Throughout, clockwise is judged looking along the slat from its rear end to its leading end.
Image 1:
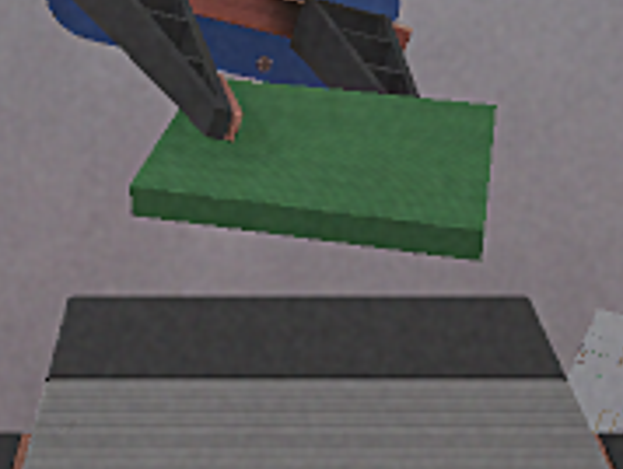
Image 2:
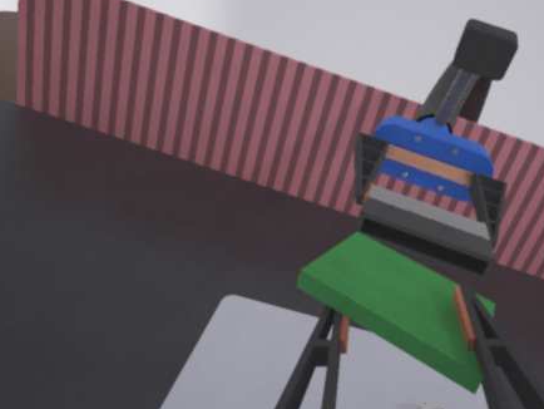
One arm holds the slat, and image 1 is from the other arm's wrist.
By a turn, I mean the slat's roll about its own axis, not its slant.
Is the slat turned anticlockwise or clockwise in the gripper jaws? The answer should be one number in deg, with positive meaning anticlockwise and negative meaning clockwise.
-21
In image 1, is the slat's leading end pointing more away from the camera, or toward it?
Toward
